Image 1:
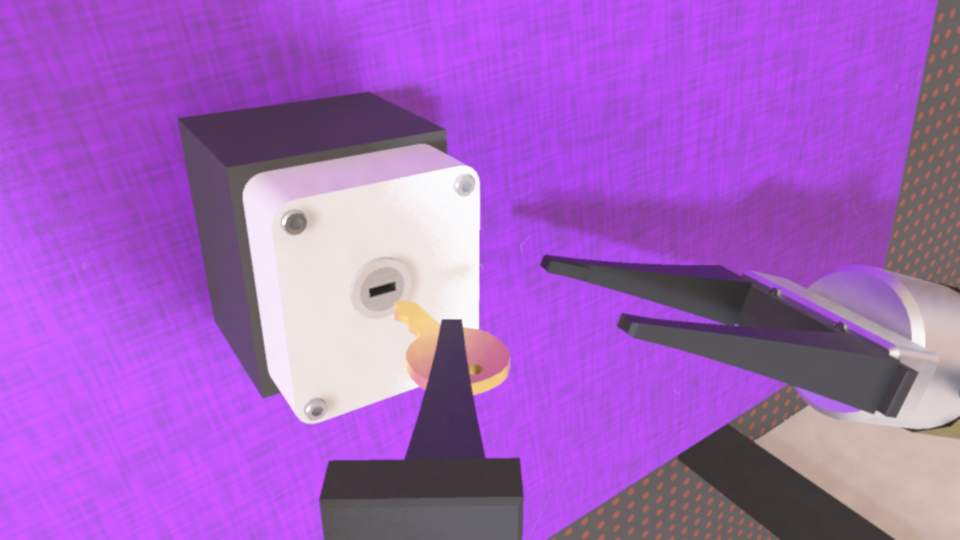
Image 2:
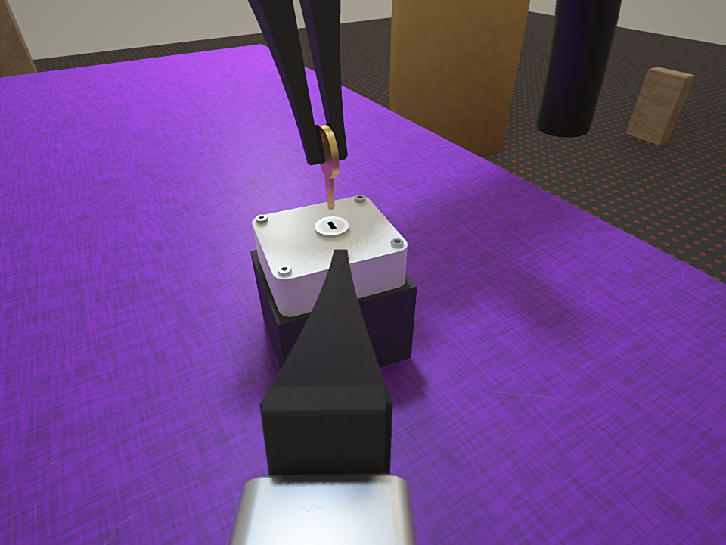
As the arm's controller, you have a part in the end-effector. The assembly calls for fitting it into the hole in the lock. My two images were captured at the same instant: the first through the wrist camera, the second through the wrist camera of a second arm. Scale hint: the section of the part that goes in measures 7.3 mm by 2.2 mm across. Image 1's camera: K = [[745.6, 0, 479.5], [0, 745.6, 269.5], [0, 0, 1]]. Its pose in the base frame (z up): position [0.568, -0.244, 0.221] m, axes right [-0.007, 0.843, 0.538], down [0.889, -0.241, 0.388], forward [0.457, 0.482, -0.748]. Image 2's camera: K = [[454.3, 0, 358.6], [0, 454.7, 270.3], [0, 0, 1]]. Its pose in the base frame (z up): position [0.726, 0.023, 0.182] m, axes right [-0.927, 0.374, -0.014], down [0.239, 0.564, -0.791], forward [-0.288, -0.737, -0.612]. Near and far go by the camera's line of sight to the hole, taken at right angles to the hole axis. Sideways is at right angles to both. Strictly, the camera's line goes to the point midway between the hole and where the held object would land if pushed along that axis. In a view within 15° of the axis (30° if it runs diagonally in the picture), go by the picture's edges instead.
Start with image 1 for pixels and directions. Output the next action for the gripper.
It's lined up and straight, so push it straight in.
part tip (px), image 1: (398, 305)
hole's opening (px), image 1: (382, 289)
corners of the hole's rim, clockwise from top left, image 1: (368, 288), (395, 281), (395, 290), (369, 297)
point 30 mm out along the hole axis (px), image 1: (436, 339)
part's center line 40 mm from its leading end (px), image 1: (480, 381)
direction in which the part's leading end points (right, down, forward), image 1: [-0.54, -0.39, 0.74]
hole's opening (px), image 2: (331, 225)
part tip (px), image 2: (330, 208)
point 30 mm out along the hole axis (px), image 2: (328, 172)
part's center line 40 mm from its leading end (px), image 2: (325, 131)
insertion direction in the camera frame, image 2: [0.01, 0.79, 0.61]
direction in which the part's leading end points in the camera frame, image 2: [0.01, 0.79, 0.62]
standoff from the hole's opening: 9.9 mm
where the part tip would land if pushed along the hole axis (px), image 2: (331, 225)
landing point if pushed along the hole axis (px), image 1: (381, 289)
